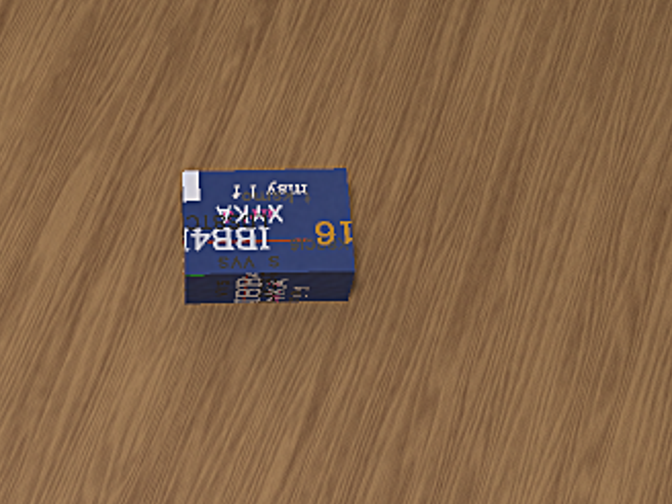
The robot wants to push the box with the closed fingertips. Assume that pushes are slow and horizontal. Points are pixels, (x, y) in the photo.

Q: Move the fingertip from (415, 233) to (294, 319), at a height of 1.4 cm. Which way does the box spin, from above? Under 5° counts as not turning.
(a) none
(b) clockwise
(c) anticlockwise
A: b
